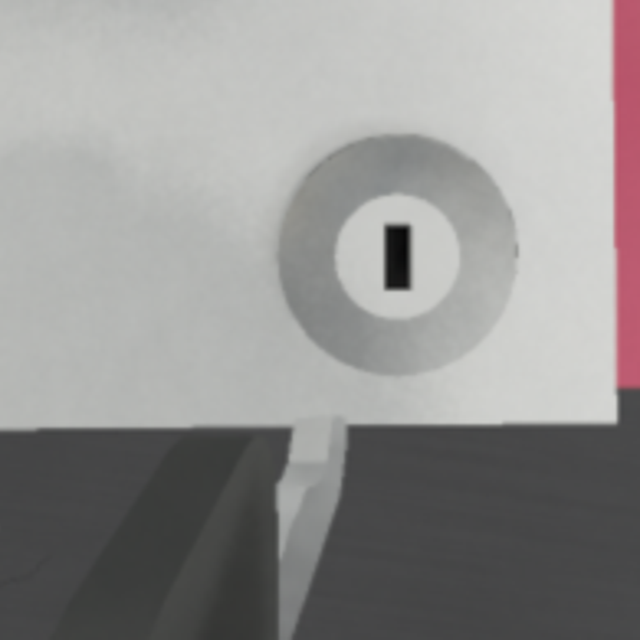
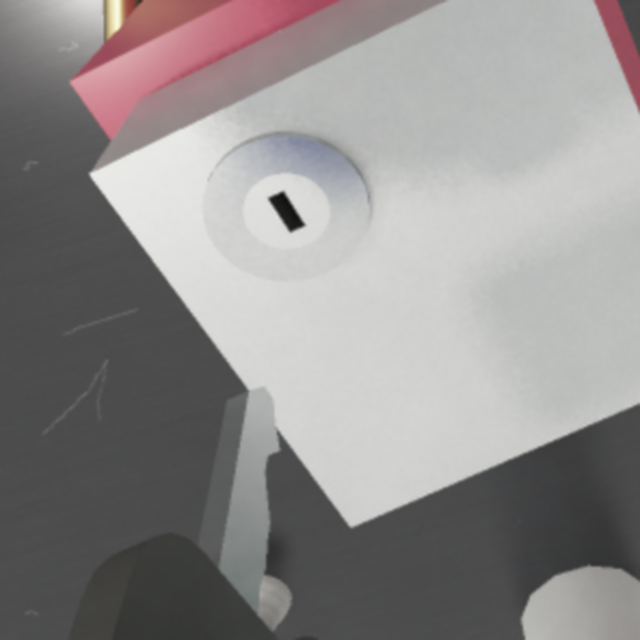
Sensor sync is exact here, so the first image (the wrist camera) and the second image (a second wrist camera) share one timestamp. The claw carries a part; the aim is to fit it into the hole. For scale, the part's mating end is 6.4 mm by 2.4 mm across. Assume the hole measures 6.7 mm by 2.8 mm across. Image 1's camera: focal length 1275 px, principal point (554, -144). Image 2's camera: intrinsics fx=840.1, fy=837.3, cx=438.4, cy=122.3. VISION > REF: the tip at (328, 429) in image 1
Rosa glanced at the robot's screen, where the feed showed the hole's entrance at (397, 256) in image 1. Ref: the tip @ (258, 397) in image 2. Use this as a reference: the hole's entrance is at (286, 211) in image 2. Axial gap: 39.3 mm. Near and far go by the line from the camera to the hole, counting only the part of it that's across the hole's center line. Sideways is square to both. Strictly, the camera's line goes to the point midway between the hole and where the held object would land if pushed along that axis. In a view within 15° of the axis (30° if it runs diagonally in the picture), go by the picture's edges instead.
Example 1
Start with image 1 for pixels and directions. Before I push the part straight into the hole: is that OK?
Yes. It's lined up and straight, so guide it straight in.
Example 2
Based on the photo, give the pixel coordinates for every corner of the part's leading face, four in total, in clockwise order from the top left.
(310, 415), (346, 415), (346, 443), (311, 443)
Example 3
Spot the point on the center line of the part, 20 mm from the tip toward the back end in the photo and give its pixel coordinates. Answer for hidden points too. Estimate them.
(262, 596)
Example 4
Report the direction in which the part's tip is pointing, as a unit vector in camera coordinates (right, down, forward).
[0.00, 0.01, 1.00]
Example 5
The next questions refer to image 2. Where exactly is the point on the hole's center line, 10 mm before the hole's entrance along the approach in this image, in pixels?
(281, 247)
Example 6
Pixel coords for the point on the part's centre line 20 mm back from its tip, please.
(231, 567)
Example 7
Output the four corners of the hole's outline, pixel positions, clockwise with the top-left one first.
(266, 197), (283, 189), (306, 225), (289, 233)
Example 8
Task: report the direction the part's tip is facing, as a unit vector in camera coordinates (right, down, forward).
[-0.09, -0.38, 0.92]
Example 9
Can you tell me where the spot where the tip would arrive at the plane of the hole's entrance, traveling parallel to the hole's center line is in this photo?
(285, 211)
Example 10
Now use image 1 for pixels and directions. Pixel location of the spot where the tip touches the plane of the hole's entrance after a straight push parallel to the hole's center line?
(398, 257)
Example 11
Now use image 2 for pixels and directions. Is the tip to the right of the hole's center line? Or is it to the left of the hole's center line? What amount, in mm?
left, 0.1 mm
